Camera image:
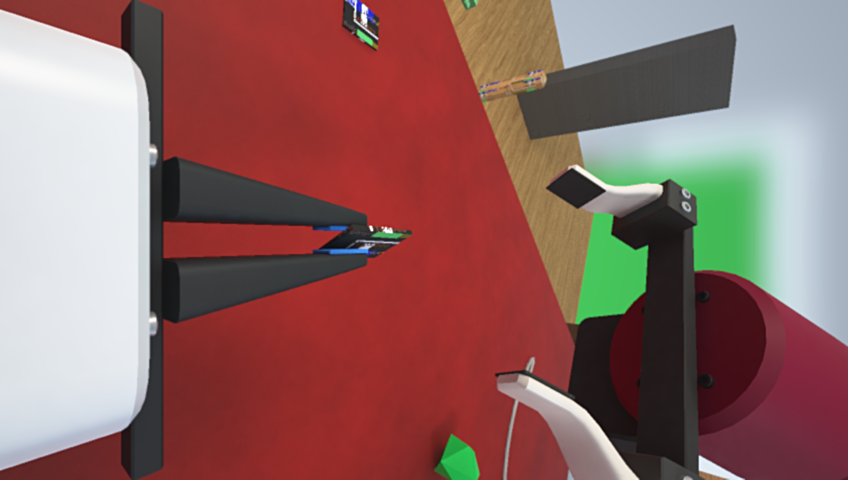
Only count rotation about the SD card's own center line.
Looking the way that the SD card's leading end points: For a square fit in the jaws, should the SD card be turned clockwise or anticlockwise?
clockwise
